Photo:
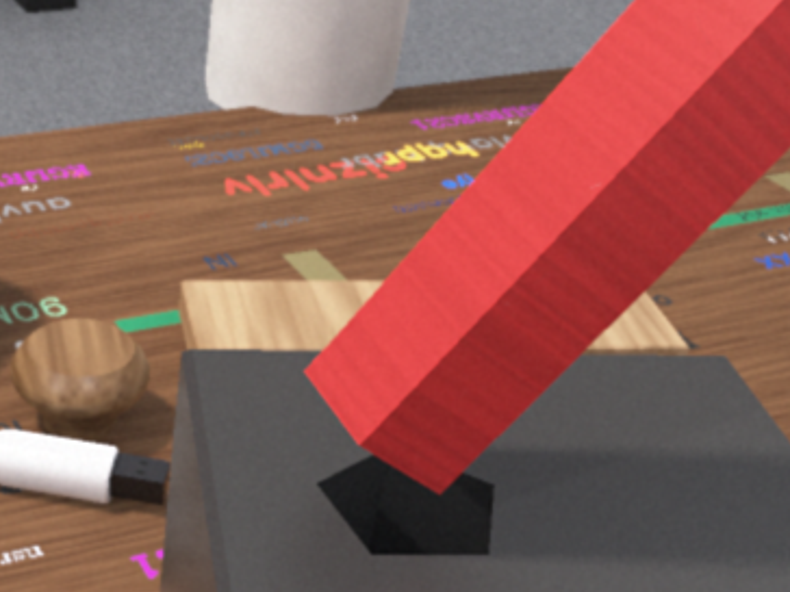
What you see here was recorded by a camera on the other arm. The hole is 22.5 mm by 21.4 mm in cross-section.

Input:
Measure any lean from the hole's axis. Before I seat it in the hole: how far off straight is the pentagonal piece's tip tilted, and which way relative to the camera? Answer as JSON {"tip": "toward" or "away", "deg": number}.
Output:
{"tip": "toward", "deg": 19}

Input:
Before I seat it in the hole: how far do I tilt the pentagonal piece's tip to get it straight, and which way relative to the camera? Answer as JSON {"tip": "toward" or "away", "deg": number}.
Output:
{"tip": "away", "deg": 19}

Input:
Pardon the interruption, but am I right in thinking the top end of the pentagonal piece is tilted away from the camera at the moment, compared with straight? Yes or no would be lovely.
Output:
Yes

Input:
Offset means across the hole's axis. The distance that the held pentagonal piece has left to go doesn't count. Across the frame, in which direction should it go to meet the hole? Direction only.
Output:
right

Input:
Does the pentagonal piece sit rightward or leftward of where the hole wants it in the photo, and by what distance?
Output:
Leftward, 6 mm

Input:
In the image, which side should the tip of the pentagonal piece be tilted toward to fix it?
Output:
Right

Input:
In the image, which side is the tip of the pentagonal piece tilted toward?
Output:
Left
